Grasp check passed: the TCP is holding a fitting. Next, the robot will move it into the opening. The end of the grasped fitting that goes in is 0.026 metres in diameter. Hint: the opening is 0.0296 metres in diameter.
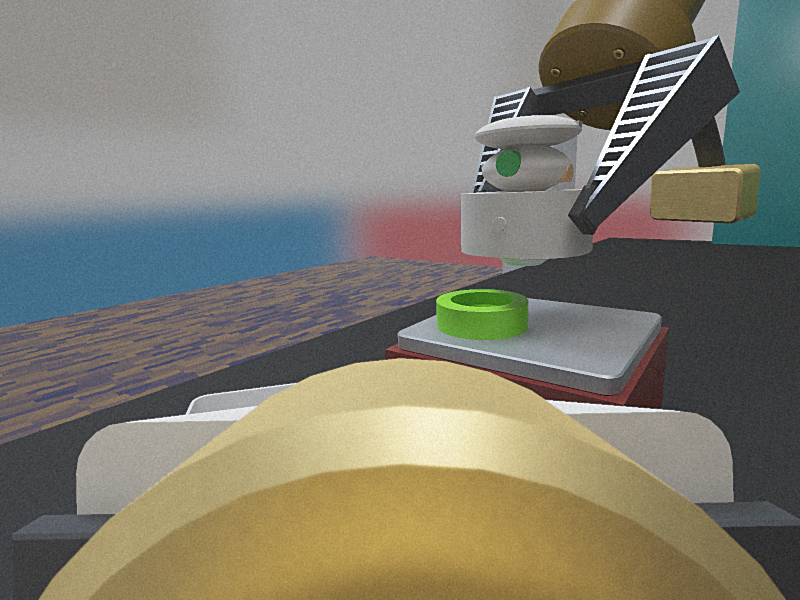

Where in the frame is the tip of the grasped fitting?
[523, 263]
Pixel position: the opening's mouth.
[481, 299]
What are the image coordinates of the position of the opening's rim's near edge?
[480, 306]
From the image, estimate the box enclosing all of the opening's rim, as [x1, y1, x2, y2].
[450, 292, 513, 306]
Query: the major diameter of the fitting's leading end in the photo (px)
35 px
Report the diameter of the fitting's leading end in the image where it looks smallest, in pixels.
5 px
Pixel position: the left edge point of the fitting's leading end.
[506, 263]
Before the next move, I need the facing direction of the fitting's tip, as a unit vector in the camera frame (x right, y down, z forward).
[0.04, 0.97, 0.22]
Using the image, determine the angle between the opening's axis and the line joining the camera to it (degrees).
76°
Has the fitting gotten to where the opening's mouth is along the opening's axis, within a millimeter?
No
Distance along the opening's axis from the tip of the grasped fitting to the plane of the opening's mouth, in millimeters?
16.1 mm
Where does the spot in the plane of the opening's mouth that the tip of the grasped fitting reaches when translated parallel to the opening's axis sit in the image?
[523, 296]
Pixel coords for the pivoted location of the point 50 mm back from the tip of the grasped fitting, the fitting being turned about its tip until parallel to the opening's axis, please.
[526, 152]
